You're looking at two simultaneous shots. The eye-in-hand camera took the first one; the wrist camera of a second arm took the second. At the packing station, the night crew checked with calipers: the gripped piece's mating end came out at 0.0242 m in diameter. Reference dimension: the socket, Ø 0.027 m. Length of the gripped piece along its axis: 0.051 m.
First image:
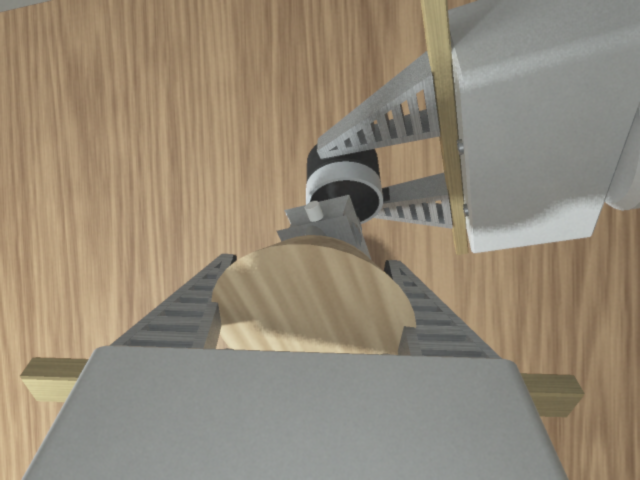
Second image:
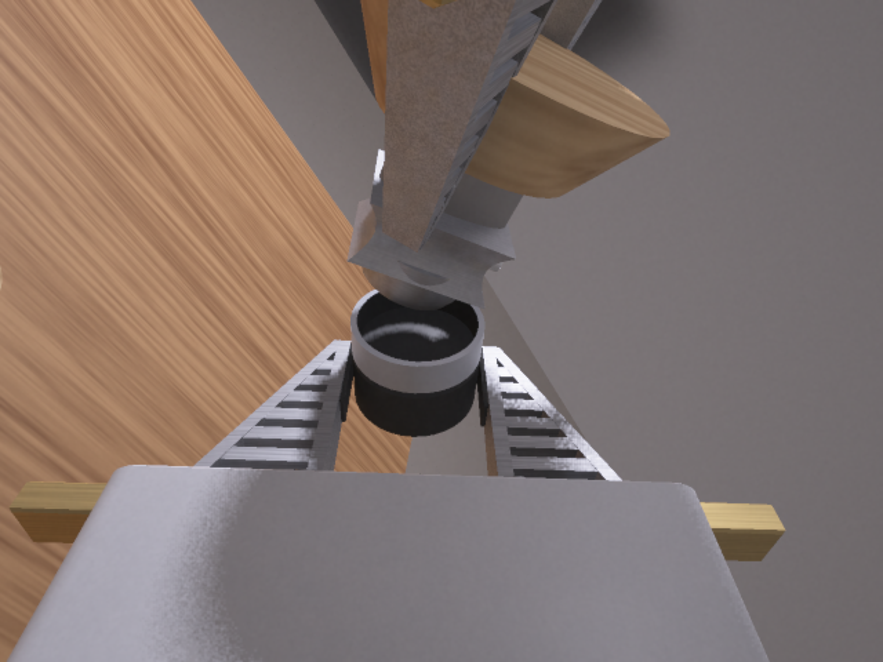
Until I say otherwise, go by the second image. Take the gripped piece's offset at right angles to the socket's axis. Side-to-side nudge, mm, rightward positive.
2.8 mm

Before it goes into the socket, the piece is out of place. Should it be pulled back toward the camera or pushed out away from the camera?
Pulled back

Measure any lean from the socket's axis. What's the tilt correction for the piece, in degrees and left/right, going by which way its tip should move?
21° right

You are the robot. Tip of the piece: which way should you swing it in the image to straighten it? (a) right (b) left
a
